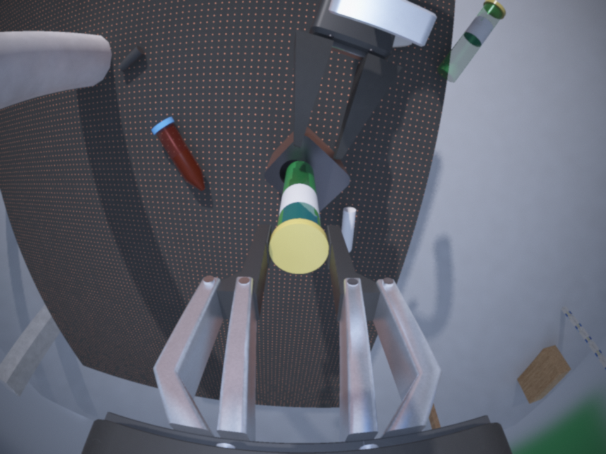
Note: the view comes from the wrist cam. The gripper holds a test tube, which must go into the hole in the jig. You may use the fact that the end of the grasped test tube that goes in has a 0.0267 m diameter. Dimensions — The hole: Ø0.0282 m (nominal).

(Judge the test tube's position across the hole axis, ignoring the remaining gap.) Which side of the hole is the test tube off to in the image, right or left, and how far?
Right, 6.0 mm
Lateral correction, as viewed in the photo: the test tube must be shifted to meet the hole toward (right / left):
Left
